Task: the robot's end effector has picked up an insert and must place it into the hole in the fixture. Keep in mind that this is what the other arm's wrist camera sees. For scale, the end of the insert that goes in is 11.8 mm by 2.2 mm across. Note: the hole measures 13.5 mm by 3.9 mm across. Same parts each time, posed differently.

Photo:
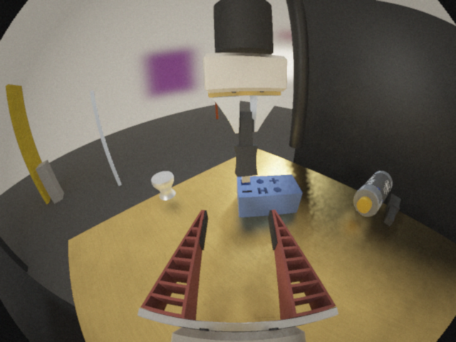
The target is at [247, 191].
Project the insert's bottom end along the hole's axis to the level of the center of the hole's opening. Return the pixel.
[245, 189]

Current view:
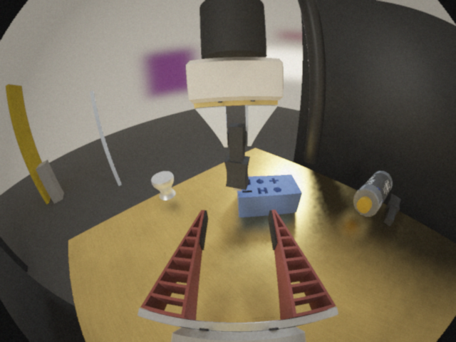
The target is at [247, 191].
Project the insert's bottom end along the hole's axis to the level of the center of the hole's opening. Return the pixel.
[237, 192]

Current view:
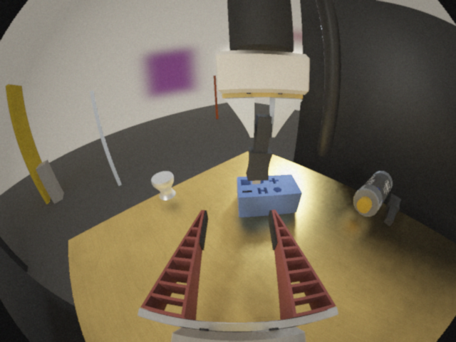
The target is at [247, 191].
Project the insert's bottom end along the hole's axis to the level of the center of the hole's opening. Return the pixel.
[255, 190]

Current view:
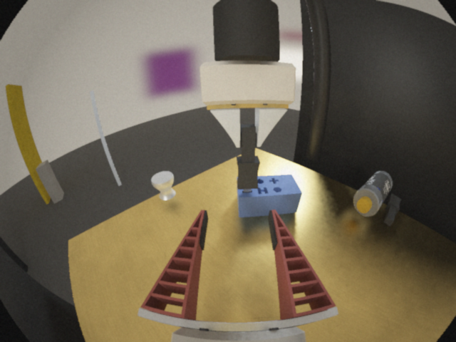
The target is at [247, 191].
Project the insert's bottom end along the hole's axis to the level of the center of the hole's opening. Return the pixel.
[247, 191]

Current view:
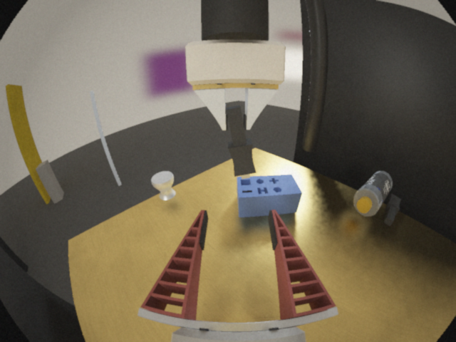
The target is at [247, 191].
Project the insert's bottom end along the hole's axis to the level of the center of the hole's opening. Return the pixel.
[245, 191]

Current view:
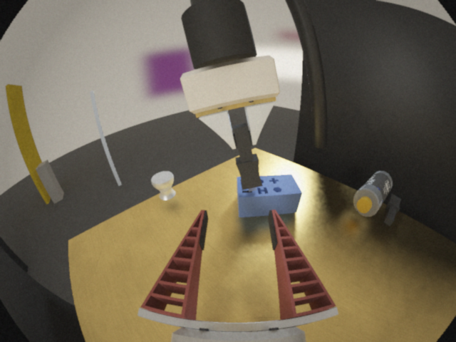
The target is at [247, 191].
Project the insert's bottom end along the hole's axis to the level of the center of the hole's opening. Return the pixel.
[252, 191]

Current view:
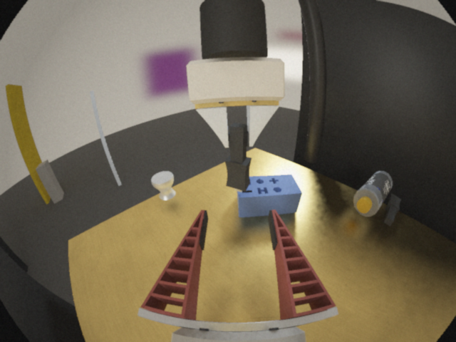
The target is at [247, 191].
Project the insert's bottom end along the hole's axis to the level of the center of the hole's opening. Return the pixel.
[238, 192]

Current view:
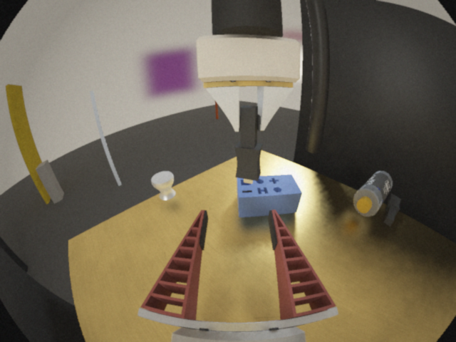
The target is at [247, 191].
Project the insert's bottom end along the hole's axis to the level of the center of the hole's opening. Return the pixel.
[247, 197]
